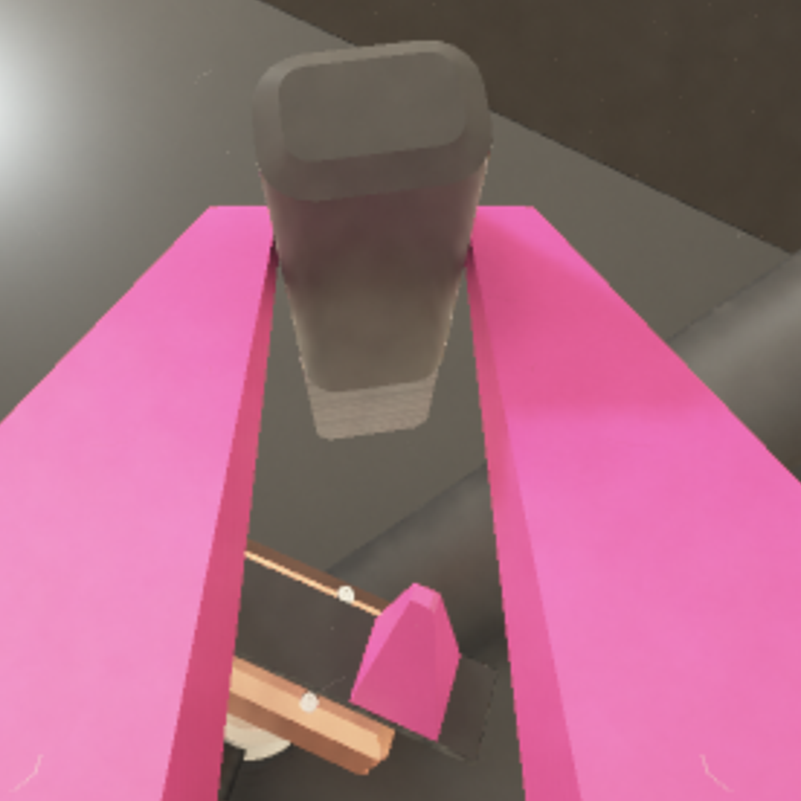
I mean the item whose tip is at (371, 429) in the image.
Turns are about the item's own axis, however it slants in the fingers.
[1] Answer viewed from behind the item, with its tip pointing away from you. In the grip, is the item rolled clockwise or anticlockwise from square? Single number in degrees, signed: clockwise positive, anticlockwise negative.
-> -8
